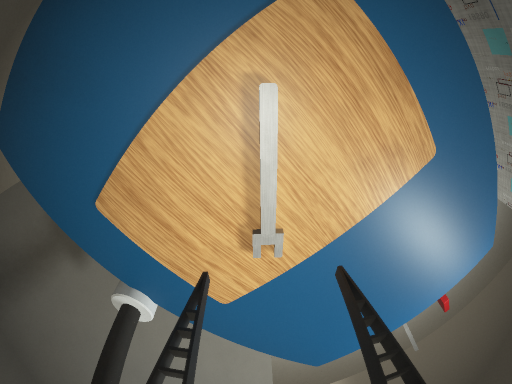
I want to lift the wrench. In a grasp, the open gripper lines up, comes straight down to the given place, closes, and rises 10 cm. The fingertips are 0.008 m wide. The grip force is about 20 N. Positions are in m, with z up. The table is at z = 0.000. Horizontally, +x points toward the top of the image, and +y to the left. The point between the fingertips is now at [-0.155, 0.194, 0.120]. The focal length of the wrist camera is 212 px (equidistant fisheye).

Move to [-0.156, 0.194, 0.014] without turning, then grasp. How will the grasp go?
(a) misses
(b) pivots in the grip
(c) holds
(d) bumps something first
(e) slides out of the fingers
a
